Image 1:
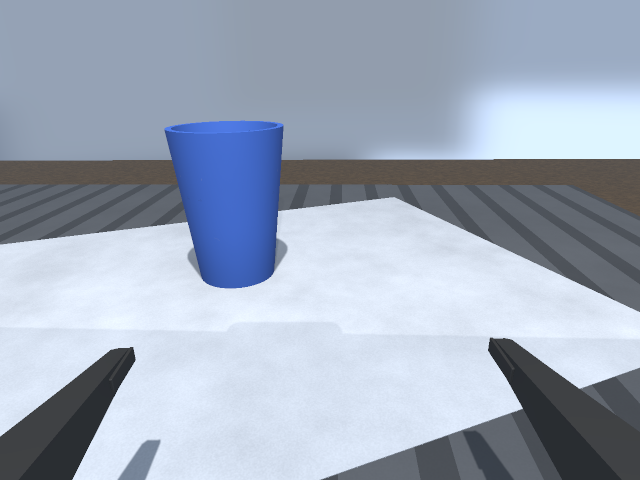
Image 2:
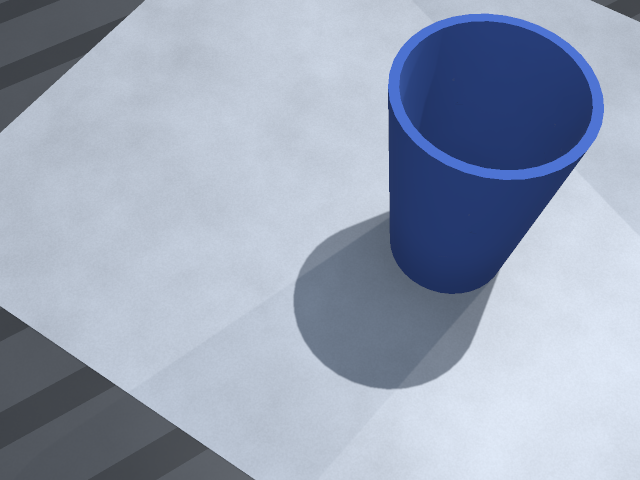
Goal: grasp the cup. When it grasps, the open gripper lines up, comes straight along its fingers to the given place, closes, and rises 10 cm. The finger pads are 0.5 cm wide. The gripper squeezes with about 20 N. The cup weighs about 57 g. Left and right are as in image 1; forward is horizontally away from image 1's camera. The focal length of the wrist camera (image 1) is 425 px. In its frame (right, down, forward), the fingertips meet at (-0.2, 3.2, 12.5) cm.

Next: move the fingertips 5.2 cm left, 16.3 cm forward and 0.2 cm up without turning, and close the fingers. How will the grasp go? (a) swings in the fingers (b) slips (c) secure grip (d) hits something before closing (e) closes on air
c

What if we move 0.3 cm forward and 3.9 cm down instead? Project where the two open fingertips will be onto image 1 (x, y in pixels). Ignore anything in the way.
(157, 447) and (470, 437)

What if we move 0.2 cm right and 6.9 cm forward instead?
(203, 258) and (436, 253)

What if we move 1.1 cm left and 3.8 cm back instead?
(5, 464) and (501, 448)

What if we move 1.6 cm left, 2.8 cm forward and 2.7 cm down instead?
(133, 368) and (409, 361)

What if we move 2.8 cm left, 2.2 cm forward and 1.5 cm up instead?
(69, 275) and (385, 268)

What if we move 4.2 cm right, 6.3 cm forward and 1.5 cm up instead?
(289, 230) and (537, 225)

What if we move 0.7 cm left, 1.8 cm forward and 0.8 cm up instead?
(130, 297) and (448, 290)

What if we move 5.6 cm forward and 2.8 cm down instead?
(197, 329) and (433, 323)
